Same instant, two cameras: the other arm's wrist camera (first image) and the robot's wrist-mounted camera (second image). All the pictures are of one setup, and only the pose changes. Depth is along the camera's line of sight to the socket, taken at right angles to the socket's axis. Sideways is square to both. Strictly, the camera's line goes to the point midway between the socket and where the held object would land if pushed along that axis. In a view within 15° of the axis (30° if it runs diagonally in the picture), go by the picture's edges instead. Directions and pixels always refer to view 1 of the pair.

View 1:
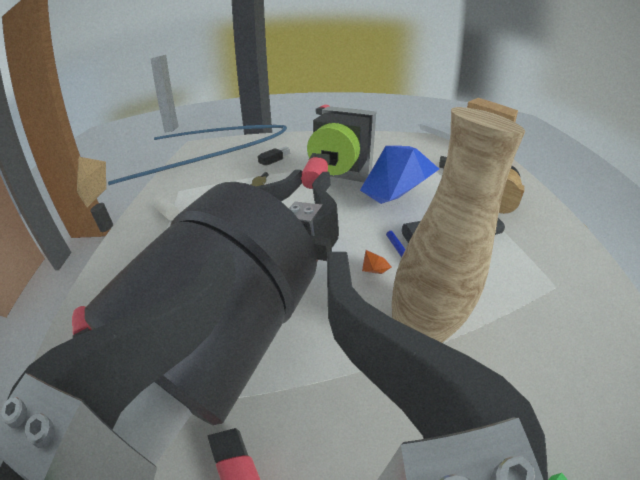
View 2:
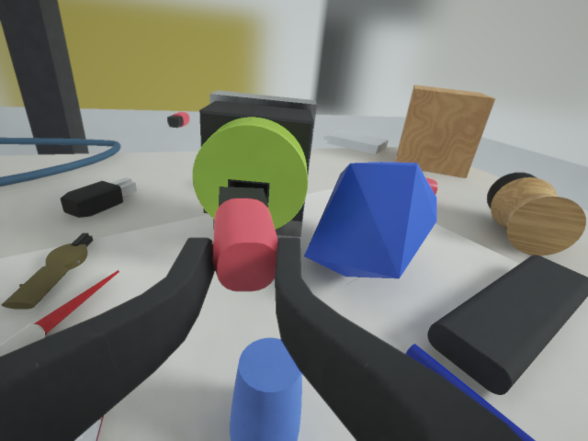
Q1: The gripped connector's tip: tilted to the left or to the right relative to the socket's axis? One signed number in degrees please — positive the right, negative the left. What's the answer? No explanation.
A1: -8.4
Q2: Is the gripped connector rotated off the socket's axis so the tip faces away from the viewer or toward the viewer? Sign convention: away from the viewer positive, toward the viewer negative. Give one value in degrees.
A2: 7.2
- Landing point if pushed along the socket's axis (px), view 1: (329, 151)
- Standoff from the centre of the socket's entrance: 21 mm

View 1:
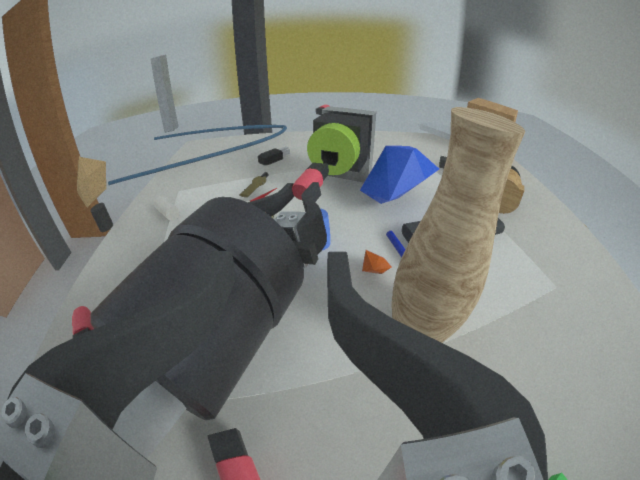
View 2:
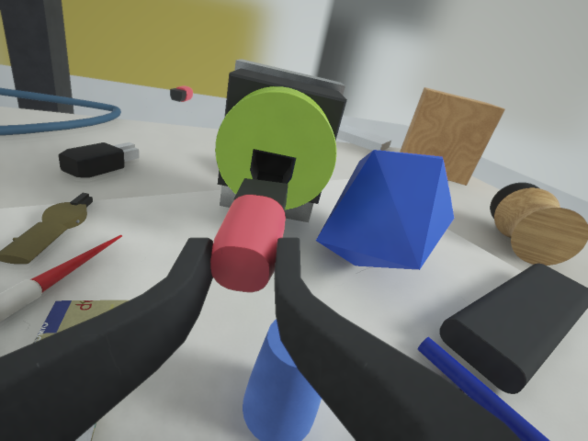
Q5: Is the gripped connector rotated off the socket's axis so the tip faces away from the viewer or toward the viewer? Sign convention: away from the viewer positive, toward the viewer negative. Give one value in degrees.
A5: -7.2
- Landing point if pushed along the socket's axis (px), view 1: (329, 160)
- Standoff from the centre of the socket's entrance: 20 mm

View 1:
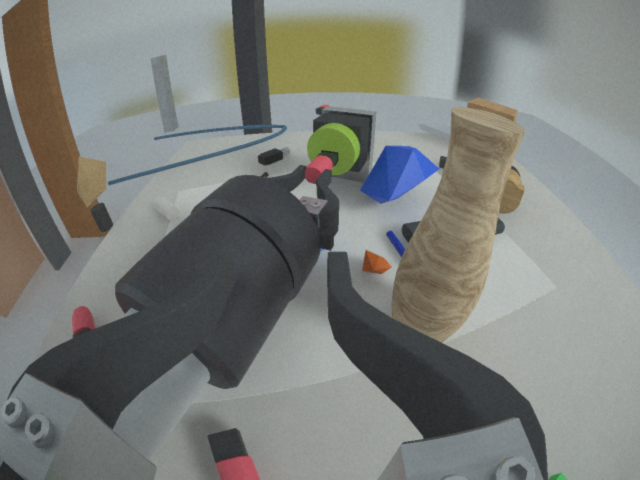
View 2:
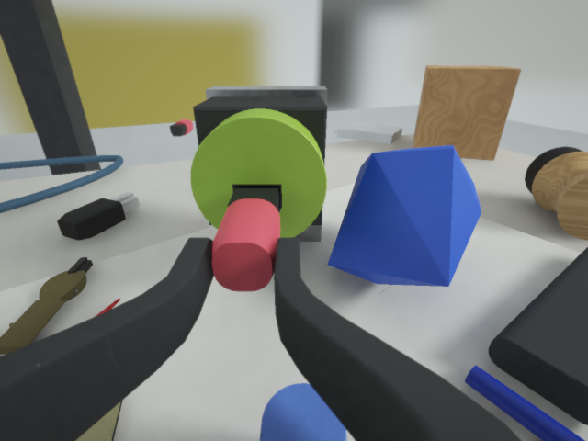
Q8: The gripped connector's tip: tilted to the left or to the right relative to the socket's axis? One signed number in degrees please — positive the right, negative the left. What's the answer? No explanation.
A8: 0.0
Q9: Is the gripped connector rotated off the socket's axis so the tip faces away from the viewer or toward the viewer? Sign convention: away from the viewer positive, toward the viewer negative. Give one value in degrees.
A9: 0.0
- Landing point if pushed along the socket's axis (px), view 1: (329, 158)
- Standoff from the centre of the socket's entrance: 1 mm

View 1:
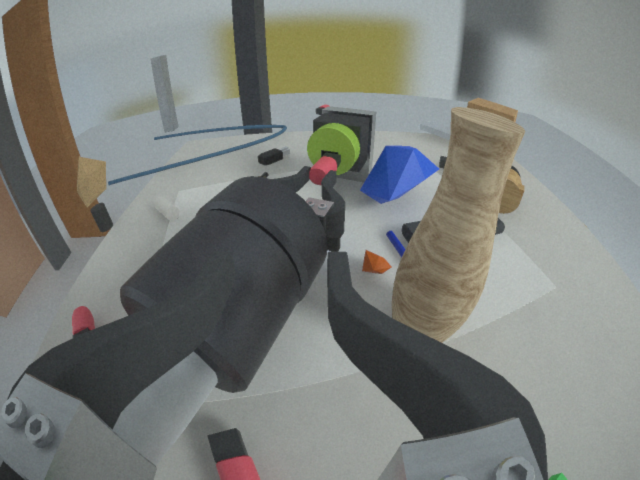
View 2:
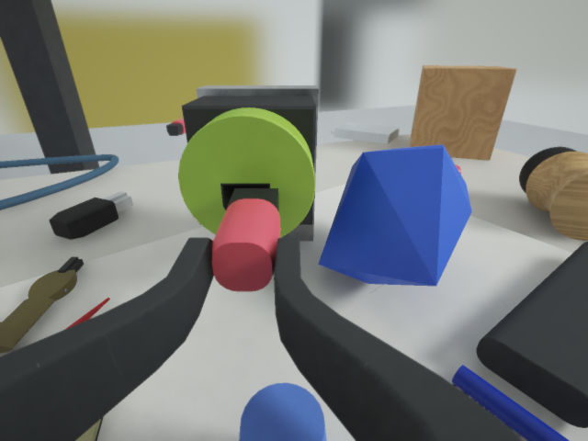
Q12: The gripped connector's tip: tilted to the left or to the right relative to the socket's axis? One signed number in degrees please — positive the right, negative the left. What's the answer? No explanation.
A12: 0.0
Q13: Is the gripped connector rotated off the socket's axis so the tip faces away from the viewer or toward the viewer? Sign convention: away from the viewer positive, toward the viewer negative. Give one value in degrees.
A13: 0.0
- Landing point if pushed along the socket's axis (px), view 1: (333, 159)
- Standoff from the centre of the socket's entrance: 1 mm

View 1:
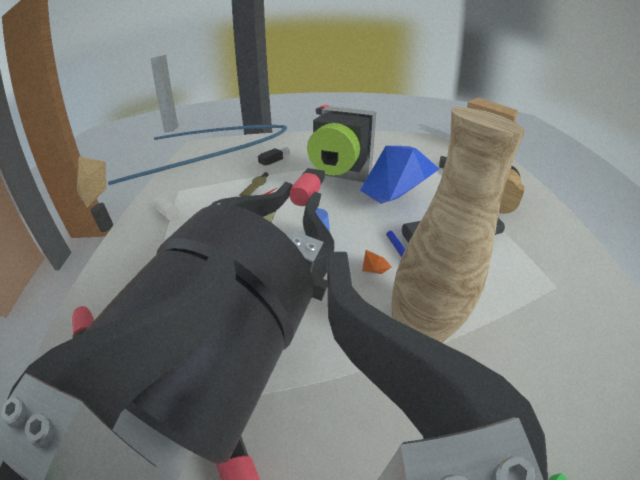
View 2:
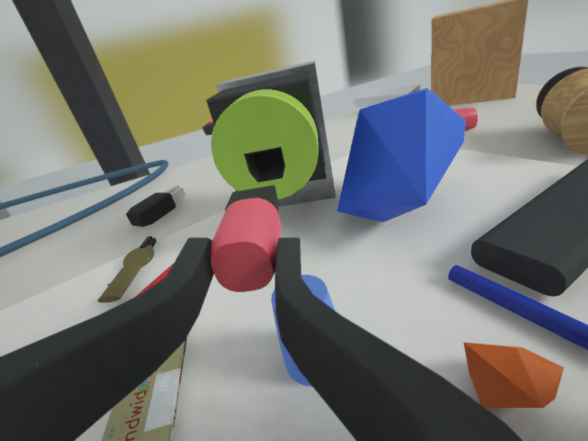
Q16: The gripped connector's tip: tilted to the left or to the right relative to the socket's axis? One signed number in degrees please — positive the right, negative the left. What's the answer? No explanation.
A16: -1.8
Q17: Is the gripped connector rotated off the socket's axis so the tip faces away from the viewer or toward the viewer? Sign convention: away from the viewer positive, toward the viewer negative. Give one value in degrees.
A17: 4.1
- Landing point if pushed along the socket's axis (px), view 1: (331, 159)
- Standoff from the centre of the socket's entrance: 36 mm

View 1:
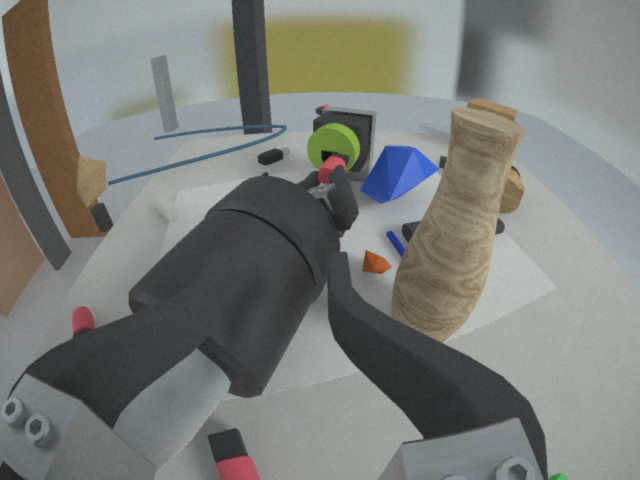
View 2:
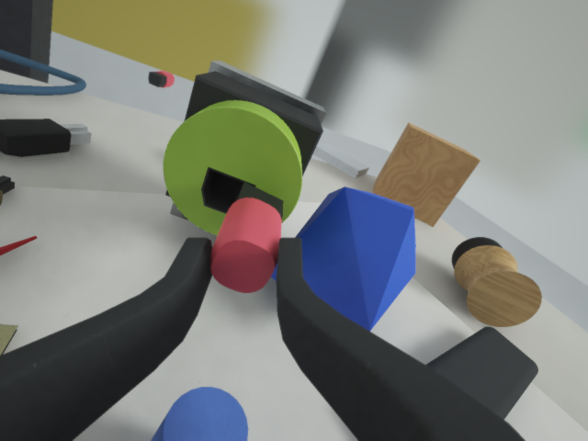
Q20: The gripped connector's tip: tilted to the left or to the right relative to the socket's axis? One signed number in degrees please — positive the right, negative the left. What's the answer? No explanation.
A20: -0.5
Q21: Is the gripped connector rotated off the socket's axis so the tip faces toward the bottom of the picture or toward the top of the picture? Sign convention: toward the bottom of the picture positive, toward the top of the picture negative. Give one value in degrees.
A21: 1.1
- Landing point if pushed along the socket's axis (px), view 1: (341, 159)
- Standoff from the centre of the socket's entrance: 0 mm
